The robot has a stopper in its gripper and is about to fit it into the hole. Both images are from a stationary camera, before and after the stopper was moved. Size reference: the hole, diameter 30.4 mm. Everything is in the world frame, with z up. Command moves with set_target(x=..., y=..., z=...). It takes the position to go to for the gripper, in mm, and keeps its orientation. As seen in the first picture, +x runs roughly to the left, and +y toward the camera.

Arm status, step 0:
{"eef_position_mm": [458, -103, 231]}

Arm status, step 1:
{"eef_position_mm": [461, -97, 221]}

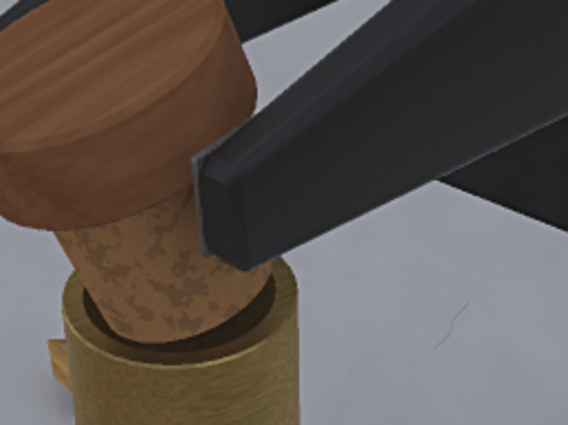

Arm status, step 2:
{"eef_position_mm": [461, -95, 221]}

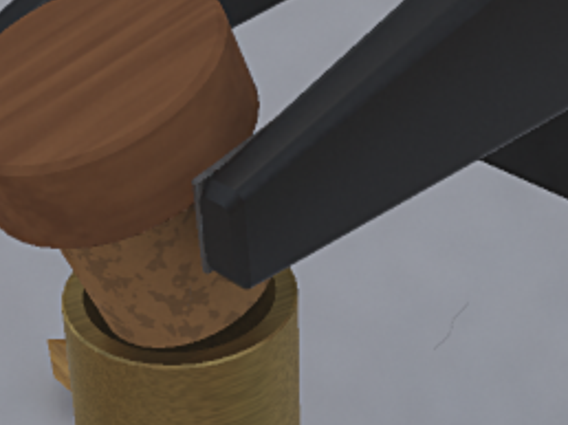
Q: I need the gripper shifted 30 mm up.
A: set_target(x=461, y=-95, z=251)
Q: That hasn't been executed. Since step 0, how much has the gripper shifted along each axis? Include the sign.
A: [3, 8, -10]
